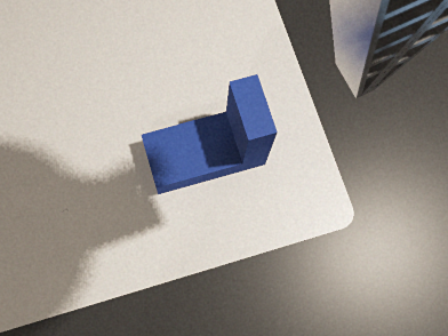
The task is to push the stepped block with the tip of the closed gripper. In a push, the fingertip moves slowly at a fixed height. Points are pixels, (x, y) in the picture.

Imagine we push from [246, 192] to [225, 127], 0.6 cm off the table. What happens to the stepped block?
It slides, and turns counterclockwise by about 45° (seen from above).
